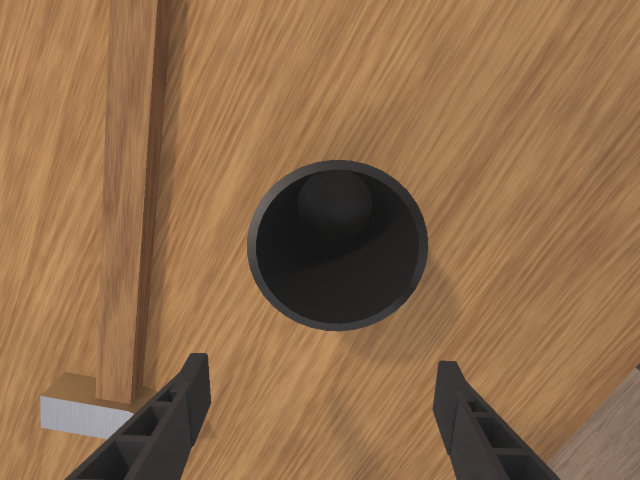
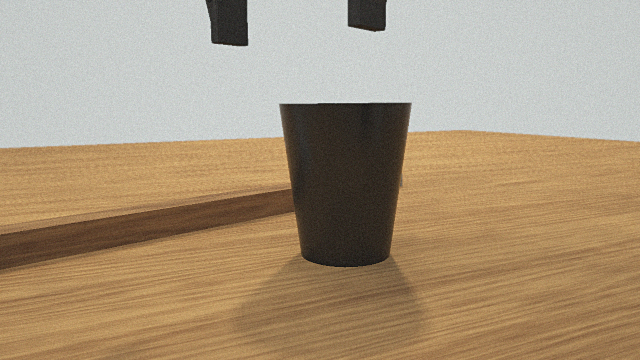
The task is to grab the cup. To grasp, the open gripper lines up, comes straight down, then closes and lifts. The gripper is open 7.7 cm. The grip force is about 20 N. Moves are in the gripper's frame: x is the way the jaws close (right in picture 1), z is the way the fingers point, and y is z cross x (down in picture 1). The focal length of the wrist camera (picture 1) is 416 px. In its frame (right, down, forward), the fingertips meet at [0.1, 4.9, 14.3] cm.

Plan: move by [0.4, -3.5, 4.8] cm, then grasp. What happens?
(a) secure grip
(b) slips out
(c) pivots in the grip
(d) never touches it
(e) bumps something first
a

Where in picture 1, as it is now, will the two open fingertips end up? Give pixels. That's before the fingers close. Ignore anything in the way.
[245, 239] and [426, 244]

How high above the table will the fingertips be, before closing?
6.4 cm
